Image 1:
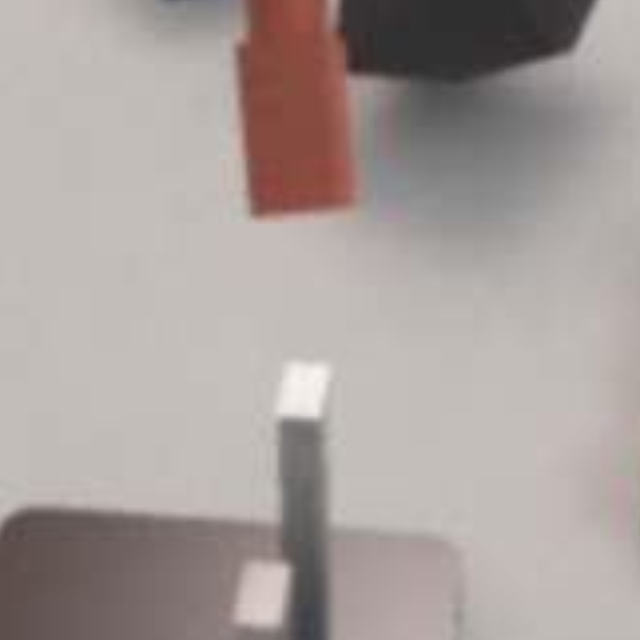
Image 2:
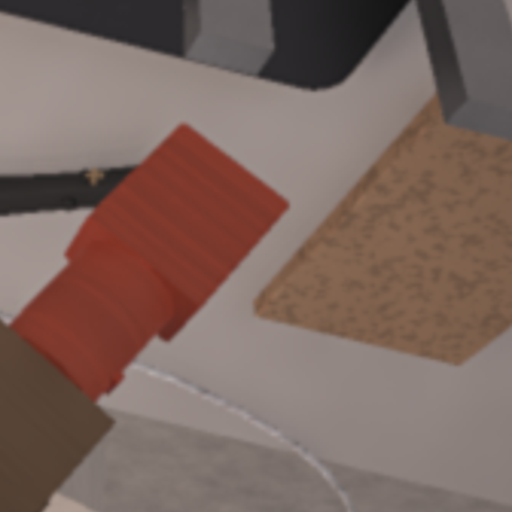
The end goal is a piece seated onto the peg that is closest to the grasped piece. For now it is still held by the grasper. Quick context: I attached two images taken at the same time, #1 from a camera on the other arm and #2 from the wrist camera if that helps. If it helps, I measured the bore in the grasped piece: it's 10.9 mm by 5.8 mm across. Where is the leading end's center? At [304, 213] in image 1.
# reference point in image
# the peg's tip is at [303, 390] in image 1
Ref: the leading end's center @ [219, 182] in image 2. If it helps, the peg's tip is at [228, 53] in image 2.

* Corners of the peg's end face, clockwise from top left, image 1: [287, 363], [328, 366], [318, 417], [277, 414]
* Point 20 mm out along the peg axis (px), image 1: [301, 257]
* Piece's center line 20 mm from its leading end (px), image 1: [289, 38]
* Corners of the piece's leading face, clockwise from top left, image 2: [183, 119], [293, 202], [254, 244], [152, 164]
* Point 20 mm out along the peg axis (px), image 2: [235, 160]
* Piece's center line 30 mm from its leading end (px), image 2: [74, 338]
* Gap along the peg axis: 24.6 mm
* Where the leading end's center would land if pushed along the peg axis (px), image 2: [212, 49]
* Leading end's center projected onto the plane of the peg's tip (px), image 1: [306, 378]
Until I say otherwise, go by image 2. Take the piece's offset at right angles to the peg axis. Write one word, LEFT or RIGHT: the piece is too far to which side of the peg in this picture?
LEFT
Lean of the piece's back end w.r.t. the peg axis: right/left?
Left
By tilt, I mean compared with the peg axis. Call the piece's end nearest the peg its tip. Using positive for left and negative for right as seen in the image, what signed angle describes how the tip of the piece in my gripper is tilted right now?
-33°
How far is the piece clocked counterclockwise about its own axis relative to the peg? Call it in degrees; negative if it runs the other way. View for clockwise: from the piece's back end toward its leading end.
0
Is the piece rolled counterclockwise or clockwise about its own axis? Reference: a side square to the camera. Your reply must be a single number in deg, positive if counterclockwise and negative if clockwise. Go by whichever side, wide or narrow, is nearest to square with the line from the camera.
3
